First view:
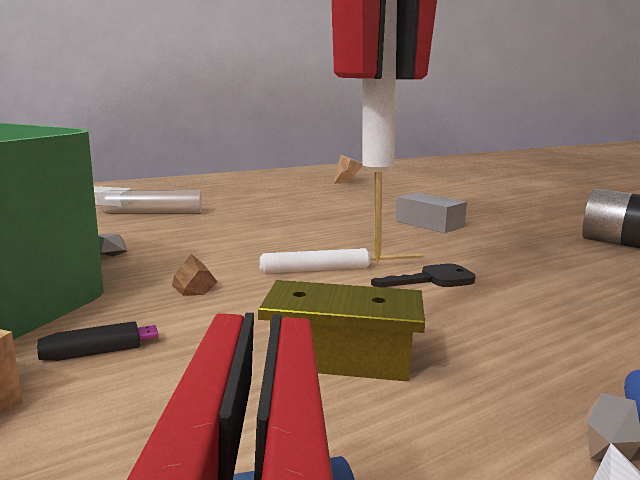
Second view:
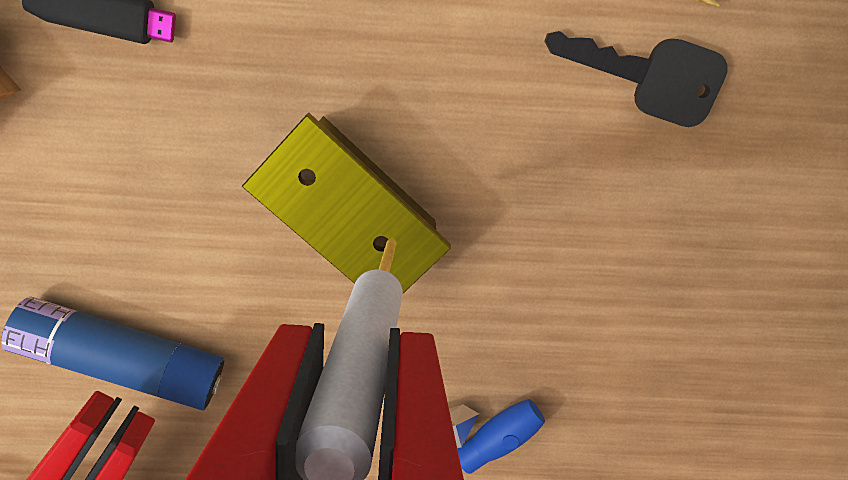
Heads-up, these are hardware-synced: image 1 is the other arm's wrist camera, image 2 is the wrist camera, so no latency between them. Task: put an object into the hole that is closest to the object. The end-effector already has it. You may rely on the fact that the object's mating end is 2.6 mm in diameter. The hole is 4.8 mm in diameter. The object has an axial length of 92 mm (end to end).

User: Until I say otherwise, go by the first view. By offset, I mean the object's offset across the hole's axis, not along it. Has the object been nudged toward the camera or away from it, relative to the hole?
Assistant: Away from it
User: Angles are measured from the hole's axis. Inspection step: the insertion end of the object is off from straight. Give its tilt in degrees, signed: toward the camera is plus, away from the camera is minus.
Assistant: -2°
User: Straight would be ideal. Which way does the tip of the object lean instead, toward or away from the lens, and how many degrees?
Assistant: Away from the lens, 2°
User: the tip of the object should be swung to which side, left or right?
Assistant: left
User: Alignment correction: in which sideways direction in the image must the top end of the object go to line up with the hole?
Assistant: Right
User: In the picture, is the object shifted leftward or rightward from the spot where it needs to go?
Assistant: It's shifted leftward.
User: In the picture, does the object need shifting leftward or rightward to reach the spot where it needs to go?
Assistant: It needs shifting rightward.
